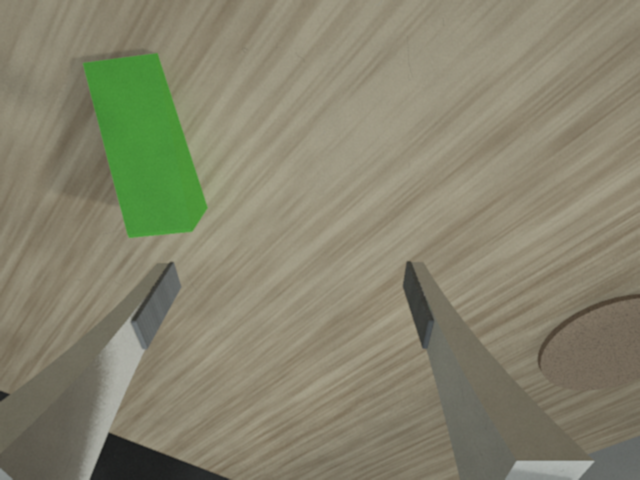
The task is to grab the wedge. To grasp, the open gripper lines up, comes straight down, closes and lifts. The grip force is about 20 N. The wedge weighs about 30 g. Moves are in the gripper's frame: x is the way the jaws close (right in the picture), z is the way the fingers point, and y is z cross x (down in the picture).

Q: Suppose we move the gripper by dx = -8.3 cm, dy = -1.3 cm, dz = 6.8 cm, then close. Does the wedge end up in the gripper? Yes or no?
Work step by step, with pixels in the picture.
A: Open fingertips: [50, 165] and [202, 164]
Their height above the table: 0.7 cm
Way in: clear.
The fingers overlap it by 1.2 cm from their tips.
Width at the pads: 3.1 cm
Once gripped, the pads press on it head-on.
Weight: about 30 g
Center of mass: [154, 168], 0.1 cm horizontally from the middle of where it's gripped
The pads can hold that.
Answer: Yes
